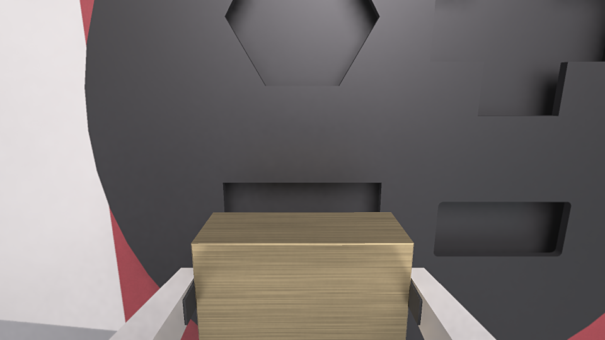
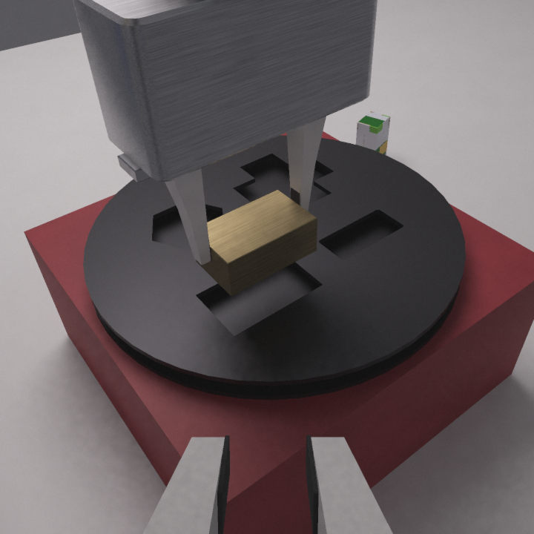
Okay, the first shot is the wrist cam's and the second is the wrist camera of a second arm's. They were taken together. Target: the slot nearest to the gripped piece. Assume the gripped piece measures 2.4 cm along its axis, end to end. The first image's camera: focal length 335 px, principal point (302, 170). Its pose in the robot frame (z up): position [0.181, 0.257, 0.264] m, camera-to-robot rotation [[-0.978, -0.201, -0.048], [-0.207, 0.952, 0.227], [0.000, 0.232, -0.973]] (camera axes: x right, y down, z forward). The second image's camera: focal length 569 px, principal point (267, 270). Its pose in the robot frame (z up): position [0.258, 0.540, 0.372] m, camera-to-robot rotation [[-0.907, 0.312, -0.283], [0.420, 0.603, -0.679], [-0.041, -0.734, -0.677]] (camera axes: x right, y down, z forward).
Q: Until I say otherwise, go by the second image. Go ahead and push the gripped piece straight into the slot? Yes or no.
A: Yes. It's lined up and straight, so slide it straight in.
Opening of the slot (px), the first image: (302, 229)
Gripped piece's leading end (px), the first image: (302, 260)
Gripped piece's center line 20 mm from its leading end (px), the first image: (302, 295)
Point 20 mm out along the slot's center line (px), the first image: (302, 252)
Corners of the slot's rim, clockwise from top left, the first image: (222, 182), (381, 182), (376, 273), (228, 273)
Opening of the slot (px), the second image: (259, 289)
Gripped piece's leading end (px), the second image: (256, 256)
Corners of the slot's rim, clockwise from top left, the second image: (195, 295), (281, 250), (322, 284), (234, 336)
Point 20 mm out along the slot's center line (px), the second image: (257, 265)
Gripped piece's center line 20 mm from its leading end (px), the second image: (254, 228)
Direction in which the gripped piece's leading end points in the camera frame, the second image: [0.04, 0.74, 0.68]
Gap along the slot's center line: 26.5 mm
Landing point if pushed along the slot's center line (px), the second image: (259, 289)
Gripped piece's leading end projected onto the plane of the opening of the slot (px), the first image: (302, 229)
